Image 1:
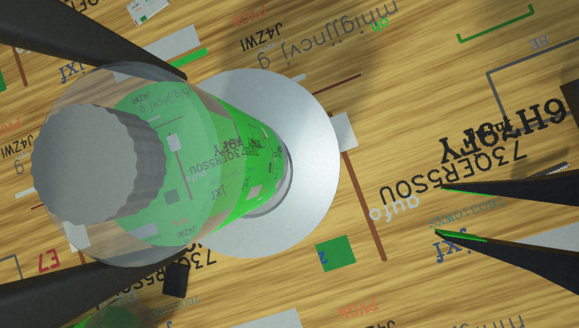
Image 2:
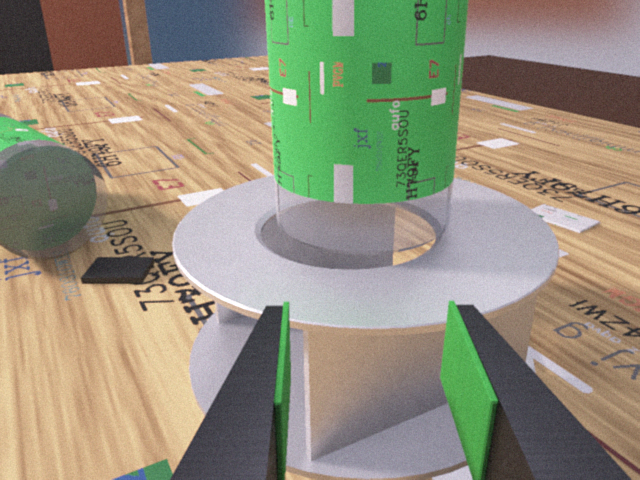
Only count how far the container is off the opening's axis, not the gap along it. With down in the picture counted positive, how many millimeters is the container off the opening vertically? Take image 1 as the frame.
-5 mm
